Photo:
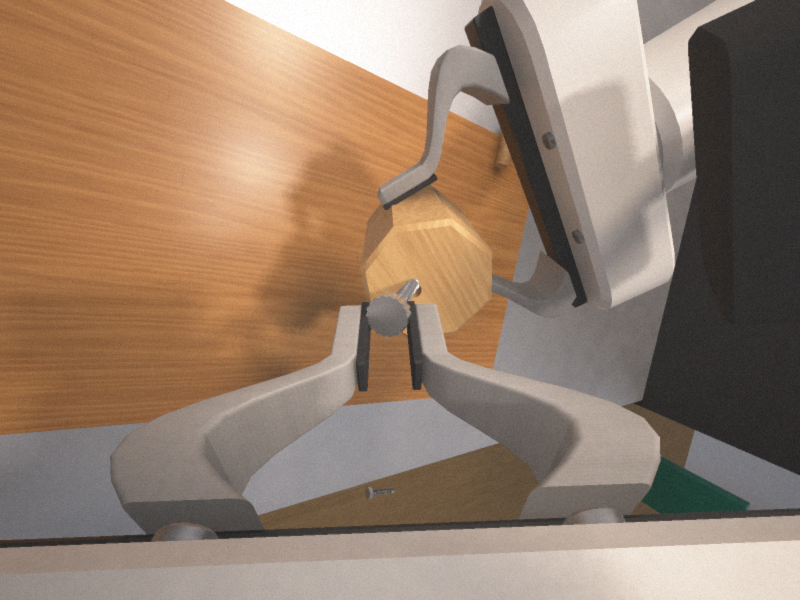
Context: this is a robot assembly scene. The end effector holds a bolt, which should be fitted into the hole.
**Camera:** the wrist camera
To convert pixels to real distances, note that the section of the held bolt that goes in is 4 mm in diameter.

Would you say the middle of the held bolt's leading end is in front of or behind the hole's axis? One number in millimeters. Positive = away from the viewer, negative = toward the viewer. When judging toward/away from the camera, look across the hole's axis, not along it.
-2.9
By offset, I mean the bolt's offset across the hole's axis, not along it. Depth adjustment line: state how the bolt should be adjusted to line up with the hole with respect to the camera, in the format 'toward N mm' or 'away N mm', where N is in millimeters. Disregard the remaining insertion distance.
away 2.9 mm
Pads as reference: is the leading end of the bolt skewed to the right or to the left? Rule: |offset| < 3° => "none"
Right
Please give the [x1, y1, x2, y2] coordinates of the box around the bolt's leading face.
[407, 278, 419, 290]
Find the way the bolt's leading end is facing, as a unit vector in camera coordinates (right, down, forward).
[0.25, -0.26, 0.93]
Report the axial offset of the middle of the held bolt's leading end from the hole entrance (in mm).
1.5 mm
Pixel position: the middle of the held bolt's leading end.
(413, 284)
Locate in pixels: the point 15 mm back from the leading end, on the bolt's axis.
(401, 298)
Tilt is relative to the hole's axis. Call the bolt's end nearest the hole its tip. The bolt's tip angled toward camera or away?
away
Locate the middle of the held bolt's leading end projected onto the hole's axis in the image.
(413, 293)
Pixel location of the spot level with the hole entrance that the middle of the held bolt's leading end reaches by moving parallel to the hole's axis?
(413, 282)
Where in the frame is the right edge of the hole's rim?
(421, 289)
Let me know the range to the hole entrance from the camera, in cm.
10.1 cm
